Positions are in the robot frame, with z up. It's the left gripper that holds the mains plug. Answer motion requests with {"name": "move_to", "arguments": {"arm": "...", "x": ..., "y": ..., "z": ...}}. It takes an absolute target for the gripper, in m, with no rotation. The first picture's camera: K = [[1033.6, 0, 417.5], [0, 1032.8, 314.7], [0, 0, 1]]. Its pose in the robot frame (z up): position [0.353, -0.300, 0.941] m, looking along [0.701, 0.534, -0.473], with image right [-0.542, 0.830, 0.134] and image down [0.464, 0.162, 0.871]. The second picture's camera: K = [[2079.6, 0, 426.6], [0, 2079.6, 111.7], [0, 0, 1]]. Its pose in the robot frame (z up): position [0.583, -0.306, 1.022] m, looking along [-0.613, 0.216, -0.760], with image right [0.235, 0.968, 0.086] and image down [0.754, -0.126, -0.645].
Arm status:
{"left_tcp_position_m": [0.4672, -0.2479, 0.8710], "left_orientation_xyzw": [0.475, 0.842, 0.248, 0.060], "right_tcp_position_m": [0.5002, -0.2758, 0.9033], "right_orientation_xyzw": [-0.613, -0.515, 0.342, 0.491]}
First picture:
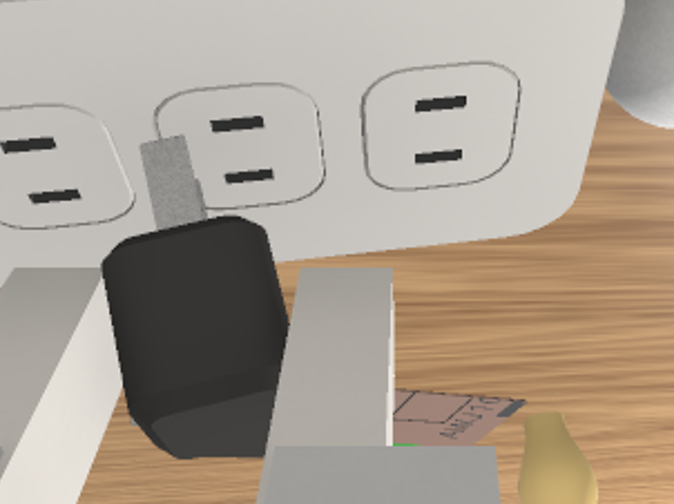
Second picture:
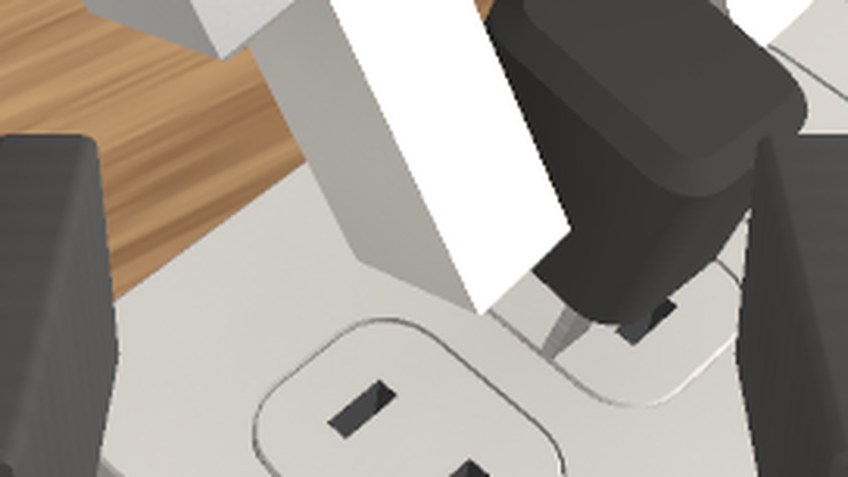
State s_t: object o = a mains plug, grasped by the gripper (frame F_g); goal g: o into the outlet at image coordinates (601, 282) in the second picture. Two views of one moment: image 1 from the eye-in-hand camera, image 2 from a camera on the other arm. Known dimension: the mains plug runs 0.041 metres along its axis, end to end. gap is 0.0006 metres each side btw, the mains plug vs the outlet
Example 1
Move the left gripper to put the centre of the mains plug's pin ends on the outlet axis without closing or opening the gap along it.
{"name": "move_to", "arguments": {"arm": "left", "x": 0.4643, "y": -0.2375, "z": 0.8710}}

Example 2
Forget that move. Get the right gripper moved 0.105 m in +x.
{"name": "move_to", "arguments": {"arm": "right", "x": 0.6052, "y": -0.2758, "z": 0.9033}}
